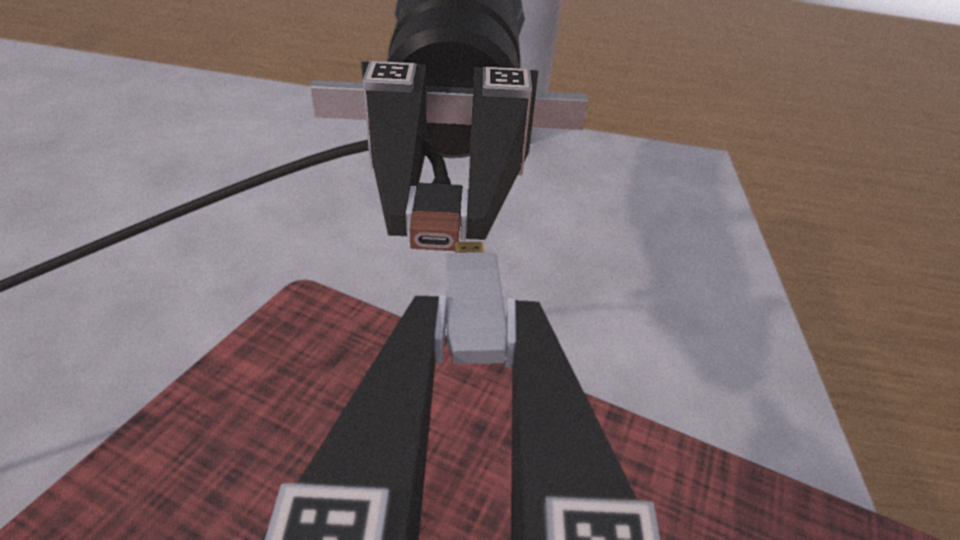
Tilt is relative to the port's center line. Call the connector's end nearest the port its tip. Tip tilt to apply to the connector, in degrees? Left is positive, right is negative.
-5°

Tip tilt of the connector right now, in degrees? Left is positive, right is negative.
+5°

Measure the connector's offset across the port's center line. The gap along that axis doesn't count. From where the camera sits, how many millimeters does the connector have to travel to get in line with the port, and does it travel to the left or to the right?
10.0 mm, to the left

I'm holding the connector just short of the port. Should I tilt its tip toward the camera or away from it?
Toward the camera.

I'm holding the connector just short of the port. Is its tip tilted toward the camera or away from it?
Away from the camera.

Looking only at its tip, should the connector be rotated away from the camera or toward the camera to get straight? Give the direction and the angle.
Toward the camera, 4°
